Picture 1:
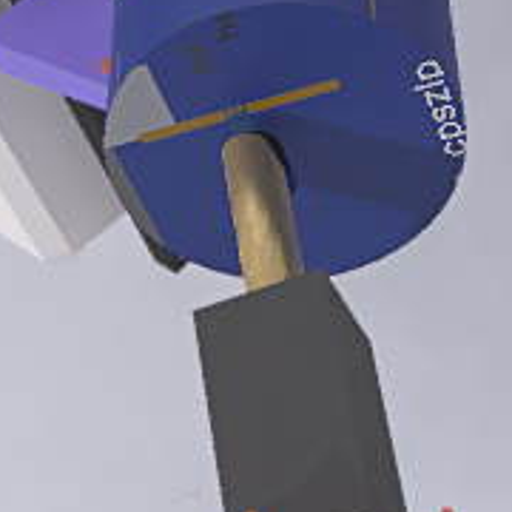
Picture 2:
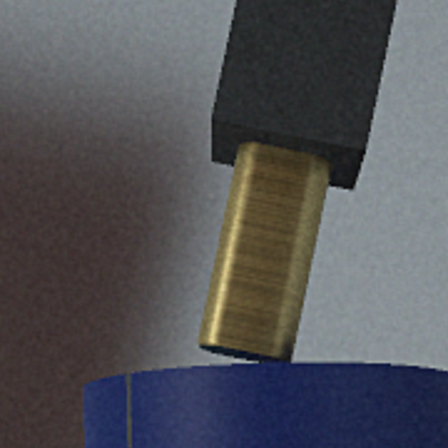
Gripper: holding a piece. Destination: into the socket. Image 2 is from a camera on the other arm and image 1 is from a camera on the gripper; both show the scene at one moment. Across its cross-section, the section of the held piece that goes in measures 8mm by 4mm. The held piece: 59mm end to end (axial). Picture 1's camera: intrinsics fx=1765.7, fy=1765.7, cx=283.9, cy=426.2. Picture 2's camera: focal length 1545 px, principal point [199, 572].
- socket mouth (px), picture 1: [264, 167]
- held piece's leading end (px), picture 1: [253, 160]
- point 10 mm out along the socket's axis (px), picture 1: [266, 247]
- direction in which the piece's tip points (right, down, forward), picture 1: [-0.16, -0.86, 0.48]
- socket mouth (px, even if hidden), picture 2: [281, 381]
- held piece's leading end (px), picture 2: [243, 355]
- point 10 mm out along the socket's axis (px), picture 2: [278, 260]
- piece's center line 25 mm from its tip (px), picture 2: [304, 63]
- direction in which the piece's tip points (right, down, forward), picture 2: [-0.20, 0.98, -0.05]
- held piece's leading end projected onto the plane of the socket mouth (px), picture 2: [244, 382]
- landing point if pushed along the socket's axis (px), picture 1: [252, 142]

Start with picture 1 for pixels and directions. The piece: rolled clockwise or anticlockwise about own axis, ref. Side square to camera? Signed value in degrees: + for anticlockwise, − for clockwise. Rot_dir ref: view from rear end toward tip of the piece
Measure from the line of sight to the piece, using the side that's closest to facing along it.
+14

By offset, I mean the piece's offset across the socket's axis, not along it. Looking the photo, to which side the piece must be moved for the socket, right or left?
Right

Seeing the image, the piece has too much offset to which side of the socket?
The left

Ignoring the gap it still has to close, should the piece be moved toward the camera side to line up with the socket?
No

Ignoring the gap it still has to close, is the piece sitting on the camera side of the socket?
Yes

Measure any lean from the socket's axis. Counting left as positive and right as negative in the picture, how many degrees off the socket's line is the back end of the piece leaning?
-8°

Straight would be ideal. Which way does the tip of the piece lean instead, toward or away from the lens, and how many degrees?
Toward the lens, 11°

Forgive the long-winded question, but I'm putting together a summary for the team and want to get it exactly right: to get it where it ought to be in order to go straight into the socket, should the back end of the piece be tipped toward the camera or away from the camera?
Toward
